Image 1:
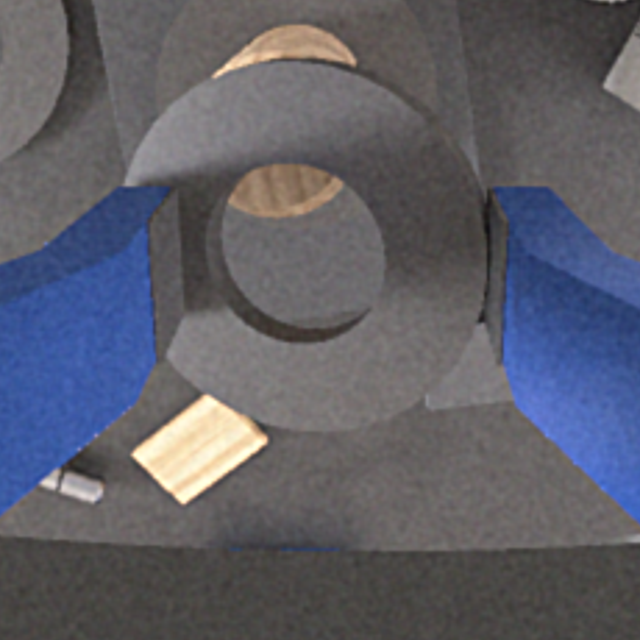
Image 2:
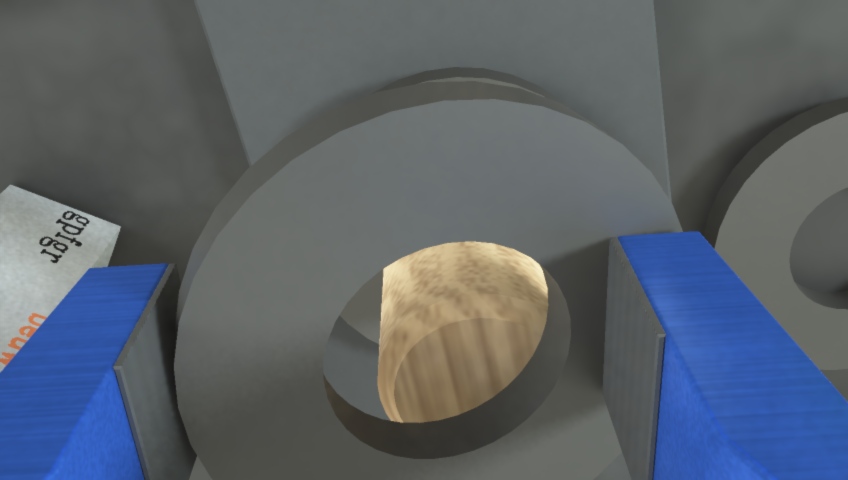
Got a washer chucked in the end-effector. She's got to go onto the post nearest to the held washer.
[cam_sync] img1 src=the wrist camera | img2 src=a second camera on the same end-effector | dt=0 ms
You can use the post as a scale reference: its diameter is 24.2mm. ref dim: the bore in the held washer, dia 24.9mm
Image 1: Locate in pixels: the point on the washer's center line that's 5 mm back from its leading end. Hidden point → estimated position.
(295, 254)
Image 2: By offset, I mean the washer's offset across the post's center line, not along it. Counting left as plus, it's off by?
4 mm
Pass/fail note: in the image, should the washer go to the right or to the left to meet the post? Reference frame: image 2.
To the right
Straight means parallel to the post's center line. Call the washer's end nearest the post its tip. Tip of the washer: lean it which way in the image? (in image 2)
Right
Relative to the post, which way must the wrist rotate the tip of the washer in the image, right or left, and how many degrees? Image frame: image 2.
Right, 13.5 degrees
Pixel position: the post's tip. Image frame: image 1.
(273, 138)
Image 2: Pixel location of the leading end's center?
(435, 324)
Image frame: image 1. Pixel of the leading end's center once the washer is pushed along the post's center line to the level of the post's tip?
(308, 230)
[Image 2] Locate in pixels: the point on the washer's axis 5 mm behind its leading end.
(448, 351)
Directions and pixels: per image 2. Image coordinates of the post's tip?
(480, 391)
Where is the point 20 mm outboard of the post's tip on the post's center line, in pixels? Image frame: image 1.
(258, 171)
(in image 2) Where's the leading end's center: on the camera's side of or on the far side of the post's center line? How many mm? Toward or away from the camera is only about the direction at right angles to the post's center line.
14 mm to the camera's side
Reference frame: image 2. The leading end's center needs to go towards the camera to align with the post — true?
no
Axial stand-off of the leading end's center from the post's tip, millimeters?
6 mm
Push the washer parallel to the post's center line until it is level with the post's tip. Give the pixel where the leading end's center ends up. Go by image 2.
(433, 294)
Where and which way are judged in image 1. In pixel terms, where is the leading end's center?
(306, 243)
